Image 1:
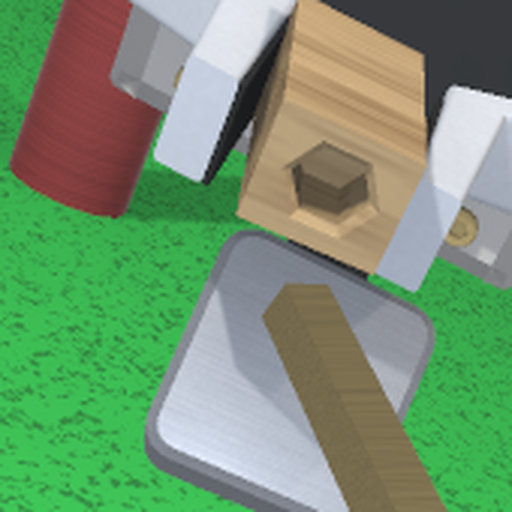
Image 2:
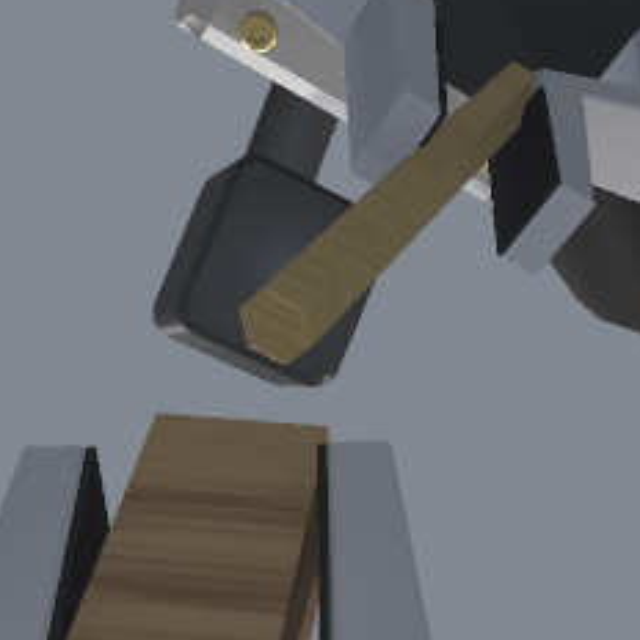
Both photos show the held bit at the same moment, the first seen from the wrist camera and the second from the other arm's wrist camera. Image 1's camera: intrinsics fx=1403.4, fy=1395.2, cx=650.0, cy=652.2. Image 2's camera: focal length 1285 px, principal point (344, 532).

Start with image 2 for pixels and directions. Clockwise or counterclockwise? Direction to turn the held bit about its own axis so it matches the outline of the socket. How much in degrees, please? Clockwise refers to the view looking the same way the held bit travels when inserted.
16 deg clockwise
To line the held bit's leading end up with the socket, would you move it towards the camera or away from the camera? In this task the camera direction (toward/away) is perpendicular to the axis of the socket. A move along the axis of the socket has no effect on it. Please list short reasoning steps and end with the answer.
Image 2: tip at (273, 328), socket at (246, 480)
Image 1: tip at (302, 314), socket at (331, 191)
Let g be the gap along the axis, d the offset away from image 2's camera, and s the offset to the right in image 2
s ≈ -1.2 mm
In image 2 it looks 11.4 mm out along the axis: 0.67 g - 0.75 d - 0.01 s = 11.4
In image 1 it looks 9.2 mm out along the axis: 0.43 g - 0.9 d + 0.03 s = 9.2
Solving: g = 11.8 mm, d = -4.6 mm
Answer: away
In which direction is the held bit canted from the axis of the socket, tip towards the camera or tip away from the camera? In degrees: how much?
2 deg towards
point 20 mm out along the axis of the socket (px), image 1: (321, 317)
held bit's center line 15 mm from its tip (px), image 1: (356, 423)
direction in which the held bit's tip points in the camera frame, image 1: [-0.40, -0.66, 0.63]
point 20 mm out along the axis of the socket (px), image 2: (292, 323)
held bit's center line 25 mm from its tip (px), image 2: (394, 211)
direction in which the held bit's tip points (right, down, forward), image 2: [-0.39, 0.54, -0.75]
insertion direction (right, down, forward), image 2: [-0.13, 0.67, -0.73]
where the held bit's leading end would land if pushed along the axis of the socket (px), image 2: (243, 427)
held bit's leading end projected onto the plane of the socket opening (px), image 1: (310, 239)
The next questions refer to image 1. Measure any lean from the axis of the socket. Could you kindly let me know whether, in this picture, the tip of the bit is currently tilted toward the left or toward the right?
The tip is tilted toward the left.
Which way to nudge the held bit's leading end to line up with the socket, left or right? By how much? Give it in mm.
1.3 mm right
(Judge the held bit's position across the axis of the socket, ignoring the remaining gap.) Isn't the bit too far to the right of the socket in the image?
No
